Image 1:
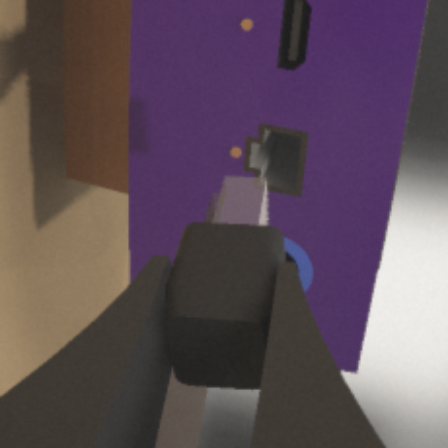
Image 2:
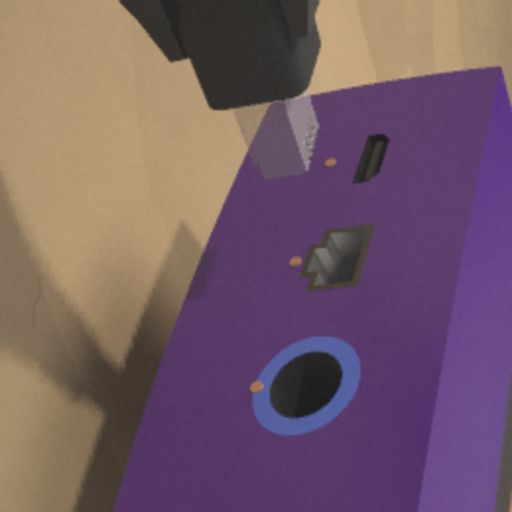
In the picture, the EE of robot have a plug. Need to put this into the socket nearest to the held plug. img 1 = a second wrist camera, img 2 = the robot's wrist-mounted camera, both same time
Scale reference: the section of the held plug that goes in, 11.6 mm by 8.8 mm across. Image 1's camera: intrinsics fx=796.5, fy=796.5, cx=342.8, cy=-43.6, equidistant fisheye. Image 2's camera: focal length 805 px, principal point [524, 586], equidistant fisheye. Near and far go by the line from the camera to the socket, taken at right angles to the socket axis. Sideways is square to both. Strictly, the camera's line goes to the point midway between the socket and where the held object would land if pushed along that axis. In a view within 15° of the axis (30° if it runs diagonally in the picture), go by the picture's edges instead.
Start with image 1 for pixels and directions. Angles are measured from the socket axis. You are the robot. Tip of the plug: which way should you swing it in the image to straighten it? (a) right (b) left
a
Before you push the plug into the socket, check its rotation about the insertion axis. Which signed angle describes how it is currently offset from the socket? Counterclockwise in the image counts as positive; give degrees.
+6°
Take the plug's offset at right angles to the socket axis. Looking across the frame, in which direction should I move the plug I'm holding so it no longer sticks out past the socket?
To the right.
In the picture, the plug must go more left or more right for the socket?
More right
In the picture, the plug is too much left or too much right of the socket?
Too much left
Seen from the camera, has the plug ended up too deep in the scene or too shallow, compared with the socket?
Too shallow
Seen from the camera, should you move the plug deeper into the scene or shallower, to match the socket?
Deeper
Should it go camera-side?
No.
